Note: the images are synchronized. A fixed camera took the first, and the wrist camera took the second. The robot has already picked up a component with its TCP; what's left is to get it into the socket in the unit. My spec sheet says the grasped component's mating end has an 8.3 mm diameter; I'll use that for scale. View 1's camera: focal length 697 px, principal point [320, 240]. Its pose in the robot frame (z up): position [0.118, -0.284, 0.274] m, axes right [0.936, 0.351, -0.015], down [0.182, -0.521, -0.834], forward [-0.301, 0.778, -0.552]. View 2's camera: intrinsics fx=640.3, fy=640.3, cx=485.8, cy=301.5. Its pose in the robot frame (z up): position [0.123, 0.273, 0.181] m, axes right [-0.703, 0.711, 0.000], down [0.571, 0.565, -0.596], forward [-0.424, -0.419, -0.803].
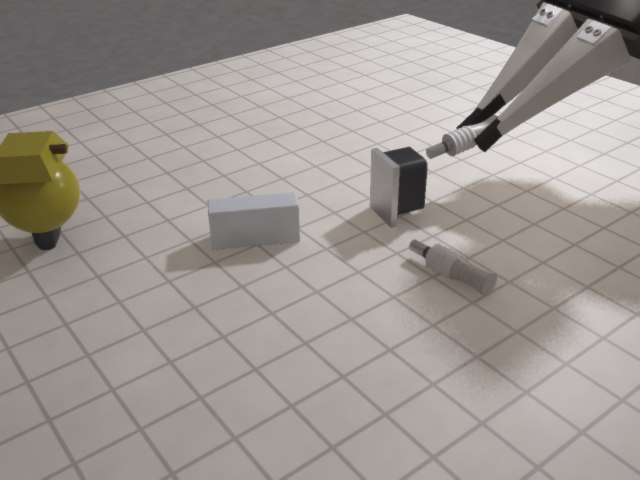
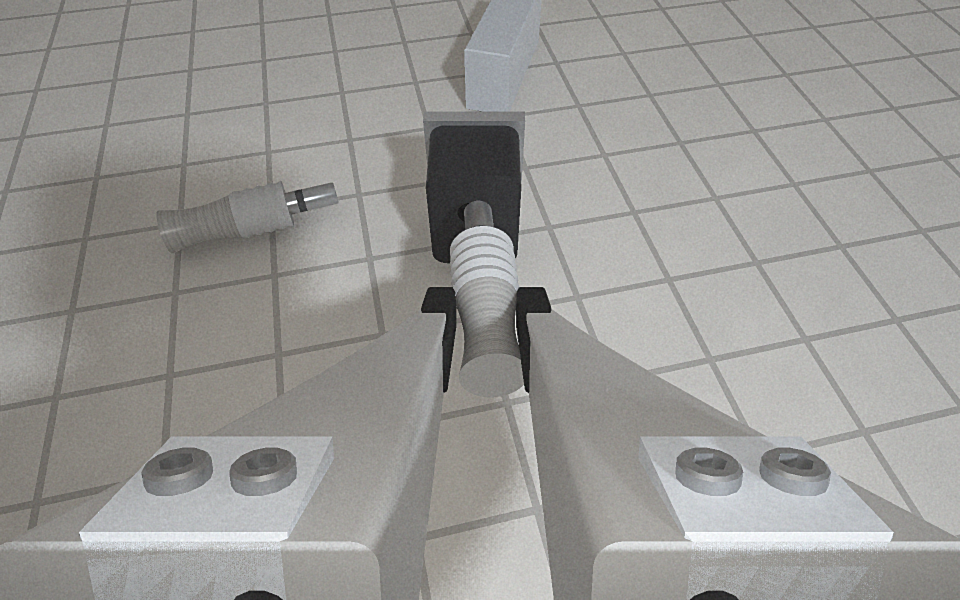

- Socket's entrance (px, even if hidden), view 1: [416, 172]
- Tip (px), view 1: [428, 153]
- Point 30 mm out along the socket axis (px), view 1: [451, 164]
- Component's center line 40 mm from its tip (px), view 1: [472, 135]
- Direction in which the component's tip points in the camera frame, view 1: [-0.87, 0.39, -0.30]
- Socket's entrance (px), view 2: [472, 213]
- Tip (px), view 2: [477, 211]
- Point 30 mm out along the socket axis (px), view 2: [470, 285]
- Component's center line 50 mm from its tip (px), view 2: [489, 335]
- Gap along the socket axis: 11.0 mm
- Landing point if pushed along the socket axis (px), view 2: [478, 185]
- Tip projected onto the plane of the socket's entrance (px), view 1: [415, 156]
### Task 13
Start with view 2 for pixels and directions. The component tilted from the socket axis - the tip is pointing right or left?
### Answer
Left
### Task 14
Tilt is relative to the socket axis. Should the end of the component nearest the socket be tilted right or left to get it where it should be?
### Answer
right
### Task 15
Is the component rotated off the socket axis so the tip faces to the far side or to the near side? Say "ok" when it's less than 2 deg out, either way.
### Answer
Far side
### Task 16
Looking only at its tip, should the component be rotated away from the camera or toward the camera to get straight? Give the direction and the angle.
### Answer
Toward the camera, 8°
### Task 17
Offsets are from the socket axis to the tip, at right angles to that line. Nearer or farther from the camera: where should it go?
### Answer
farther
